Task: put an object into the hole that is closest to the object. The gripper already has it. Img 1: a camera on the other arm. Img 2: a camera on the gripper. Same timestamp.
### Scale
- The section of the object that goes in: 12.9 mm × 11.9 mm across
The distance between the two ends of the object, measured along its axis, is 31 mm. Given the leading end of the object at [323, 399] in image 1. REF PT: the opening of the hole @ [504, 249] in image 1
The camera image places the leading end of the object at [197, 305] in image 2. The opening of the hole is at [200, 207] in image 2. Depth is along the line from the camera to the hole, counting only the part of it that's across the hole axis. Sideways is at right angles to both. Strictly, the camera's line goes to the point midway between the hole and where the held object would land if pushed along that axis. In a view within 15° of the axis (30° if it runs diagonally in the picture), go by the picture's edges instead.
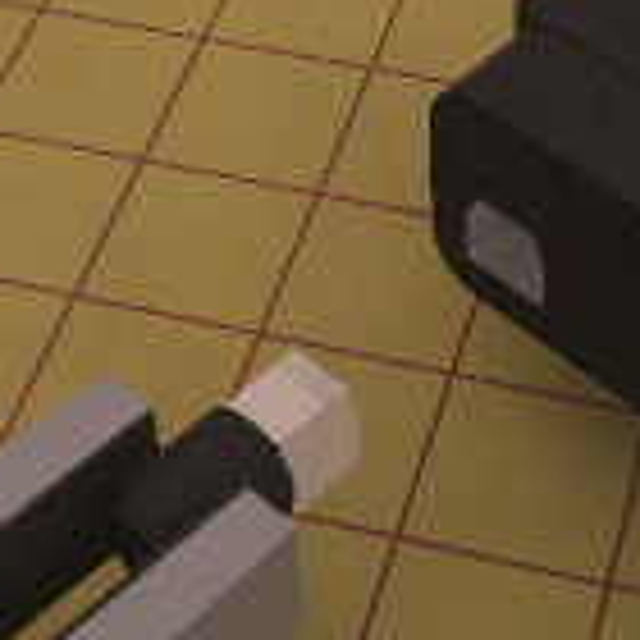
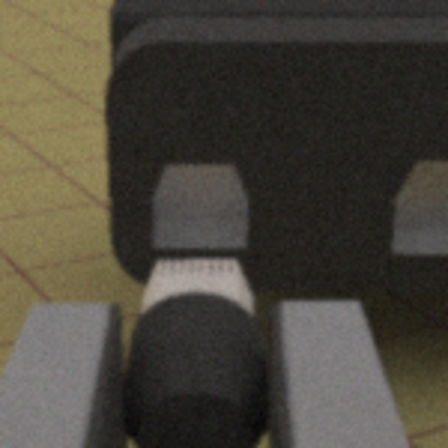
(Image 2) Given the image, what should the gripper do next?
It's lined up and straight, so push it straight in.
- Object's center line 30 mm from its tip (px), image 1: [143, 548]
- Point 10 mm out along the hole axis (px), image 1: [452, 291]
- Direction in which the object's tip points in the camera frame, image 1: [0.69, -0.47, 0.55]
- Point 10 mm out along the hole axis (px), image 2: [199, 232]
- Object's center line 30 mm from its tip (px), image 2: [195, 435]
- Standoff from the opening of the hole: 33.7 mm
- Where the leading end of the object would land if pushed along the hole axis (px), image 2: [201, 207]
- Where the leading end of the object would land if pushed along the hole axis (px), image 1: [505, 250]

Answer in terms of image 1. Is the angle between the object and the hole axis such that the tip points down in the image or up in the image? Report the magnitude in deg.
Up, 0.6°
